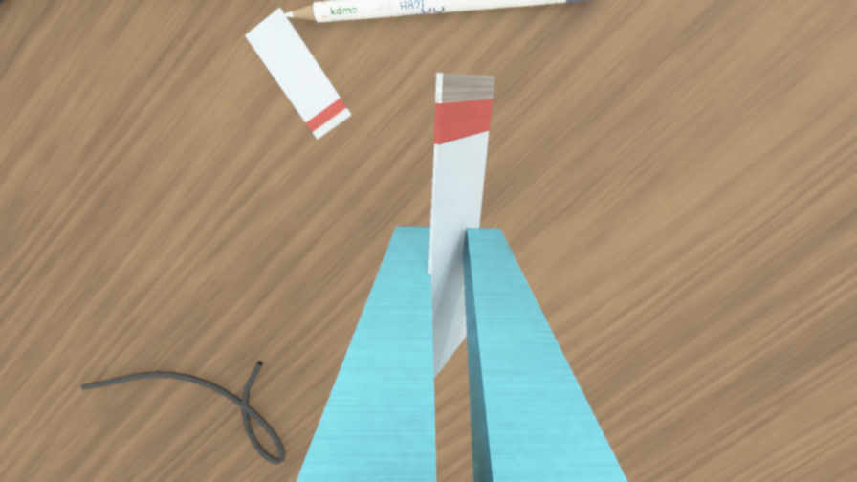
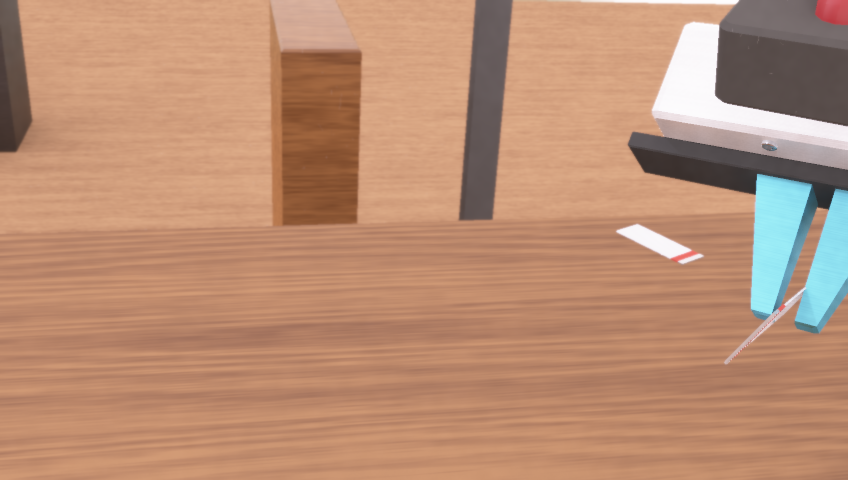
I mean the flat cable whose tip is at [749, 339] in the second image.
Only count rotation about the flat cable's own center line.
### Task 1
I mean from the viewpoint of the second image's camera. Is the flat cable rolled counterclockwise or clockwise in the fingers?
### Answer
Clockwise
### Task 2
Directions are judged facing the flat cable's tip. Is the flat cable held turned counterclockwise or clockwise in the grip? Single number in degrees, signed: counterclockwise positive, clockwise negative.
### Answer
-31
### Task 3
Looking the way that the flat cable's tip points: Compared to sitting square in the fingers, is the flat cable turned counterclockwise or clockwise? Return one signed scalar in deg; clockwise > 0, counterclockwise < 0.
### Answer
-31
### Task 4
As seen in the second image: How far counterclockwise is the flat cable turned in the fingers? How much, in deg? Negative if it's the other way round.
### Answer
-31
